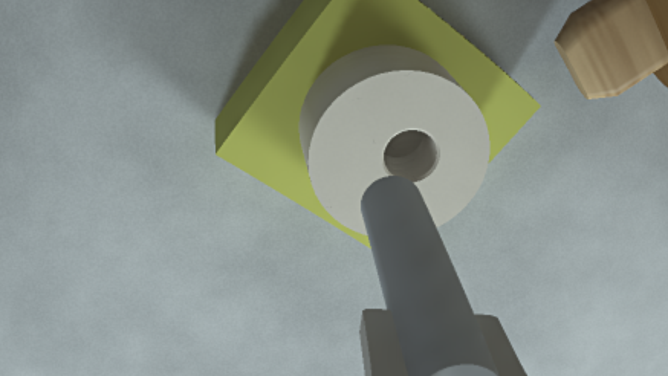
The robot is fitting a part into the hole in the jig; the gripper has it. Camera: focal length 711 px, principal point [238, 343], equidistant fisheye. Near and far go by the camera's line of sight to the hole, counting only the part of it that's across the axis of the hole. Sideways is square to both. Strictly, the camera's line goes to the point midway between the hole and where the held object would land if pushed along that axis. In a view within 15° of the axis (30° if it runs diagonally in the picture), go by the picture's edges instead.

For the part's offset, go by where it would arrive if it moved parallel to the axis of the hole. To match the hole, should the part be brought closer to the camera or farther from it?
Farther

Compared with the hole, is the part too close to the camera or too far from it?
Too close

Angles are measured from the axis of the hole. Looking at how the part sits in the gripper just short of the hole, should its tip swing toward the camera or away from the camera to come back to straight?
Its tip should swing 6° toward the camera.

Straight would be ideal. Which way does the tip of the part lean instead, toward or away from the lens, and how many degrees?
Away from the lens, 6°

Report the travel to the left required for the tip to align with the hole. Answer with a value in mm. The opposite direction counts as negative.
-9

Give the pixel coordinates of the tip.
[391, 204]

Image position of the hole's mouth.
[411, 156]

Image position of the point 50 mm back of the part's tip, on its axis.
[439, 342]

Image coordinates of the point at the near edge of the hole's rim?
[400, 134]

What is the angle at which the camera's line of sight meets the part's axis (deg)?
26°

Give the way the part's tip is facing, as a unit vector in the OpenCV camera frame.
[0.03, -0.59, 0.81]

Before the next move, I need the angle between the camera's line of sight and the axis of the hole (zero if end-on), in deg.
29°

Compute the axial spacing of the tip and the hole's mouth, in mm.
28 mm

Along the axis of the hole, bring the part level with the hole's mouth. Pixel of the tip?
[367, 150]
